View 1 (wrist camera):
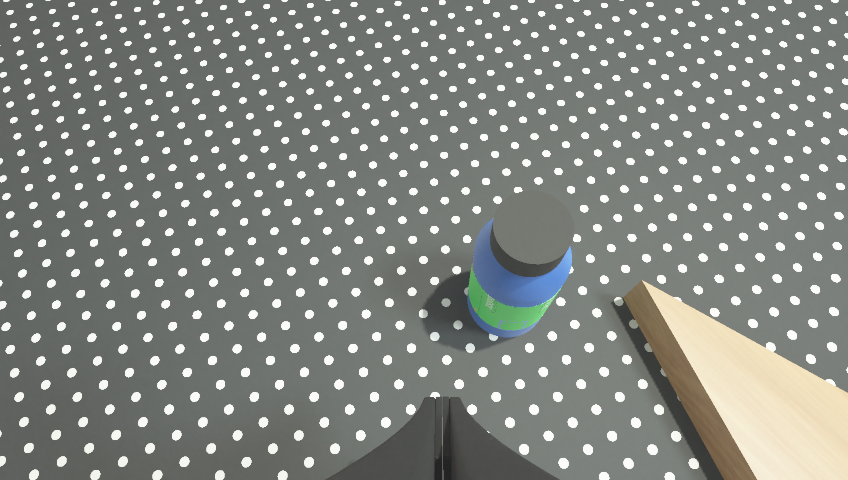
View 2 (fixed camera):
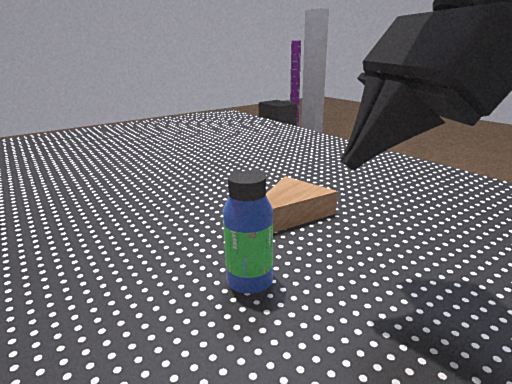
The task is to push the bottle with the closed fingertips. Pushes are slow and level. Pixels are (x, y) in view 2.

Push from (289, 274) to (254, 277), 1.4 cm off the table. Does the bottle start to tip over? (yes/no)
no
